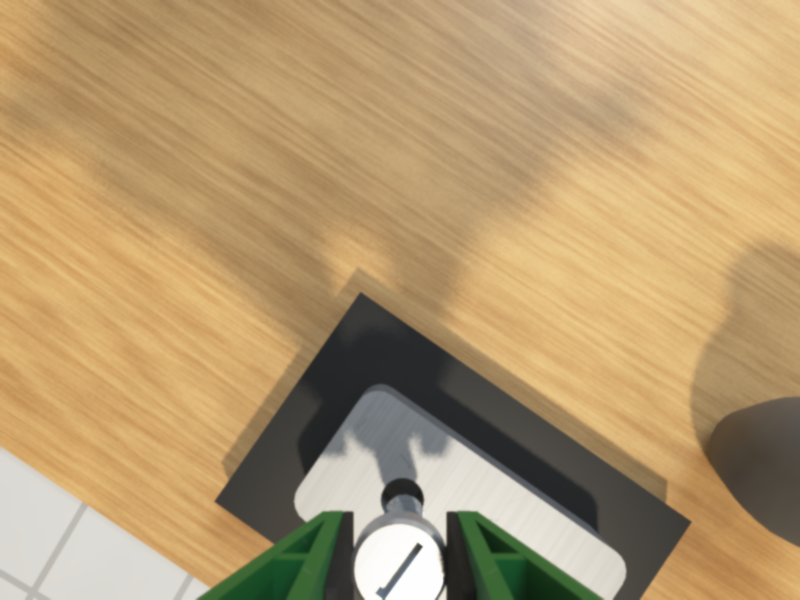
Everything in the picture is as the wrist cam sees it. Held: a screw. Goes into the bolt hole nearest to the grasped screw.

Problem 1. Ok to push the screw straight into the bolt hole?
Yes. It's lined up and straight, so slide it straight in.
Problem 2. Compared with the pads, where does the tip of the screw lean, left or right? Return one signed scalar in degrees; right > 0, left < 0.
+2
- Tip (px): (404, 513)
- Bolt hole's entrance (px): (402, 499)
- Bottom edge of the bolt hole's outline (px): (402, 522)
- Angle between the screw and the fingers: 3 deg
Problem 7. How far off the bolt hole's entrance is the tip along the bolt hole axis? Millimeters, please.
Unclear from nearly end-on: roughly 0 to 15 mm. A side view would help.
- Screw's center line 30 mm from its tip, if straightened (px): (405, 558)
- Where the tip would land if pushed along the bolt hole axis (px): (404, 499)
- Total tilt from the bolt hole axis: 1 deg
